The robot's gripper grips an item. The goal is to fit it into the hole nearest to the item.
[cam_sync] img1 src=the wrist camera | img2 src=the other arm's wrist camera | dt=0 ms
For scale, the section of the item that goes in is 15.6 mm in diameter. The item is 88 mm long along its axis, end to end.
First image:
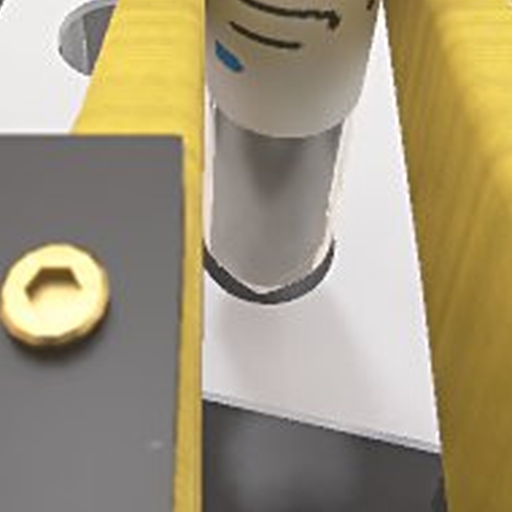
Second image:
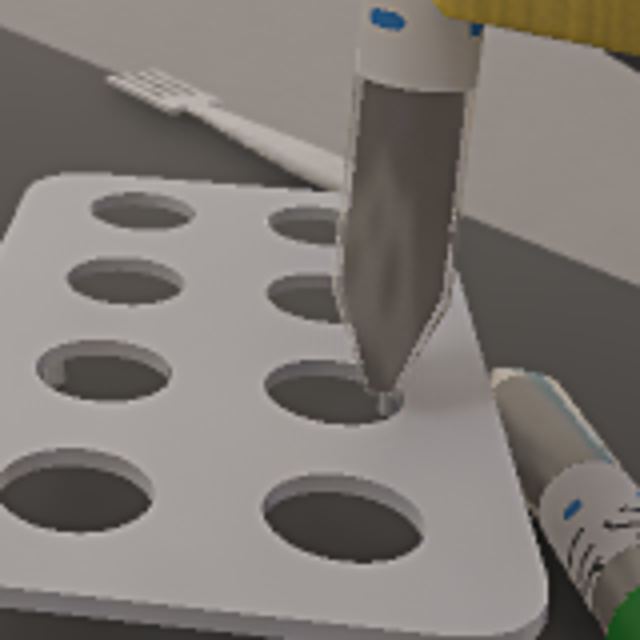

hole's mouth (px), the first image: [265, 238]
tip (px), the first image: [261, 279]
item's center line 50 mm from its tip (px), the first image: [288, 28]
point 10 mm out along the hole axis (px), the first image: [268, 196]
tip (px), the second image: [379, 392]
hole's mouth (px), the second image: [333, 391]
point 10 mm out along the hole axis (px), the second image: [338, 321]
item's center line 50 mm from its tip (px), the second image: [421, 29]
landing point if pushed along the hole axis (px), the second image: [379, 393]
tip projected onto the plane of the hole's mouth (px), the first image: [261, 280]
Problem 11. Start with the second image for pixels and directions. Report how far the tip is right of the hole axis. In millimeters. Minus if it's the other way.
6.0
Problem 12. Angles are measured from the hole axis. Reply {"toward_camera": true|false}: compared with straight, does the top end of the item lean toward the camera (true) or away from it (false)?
{"toward_camera": false}
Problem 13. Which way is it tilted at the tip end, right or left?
left
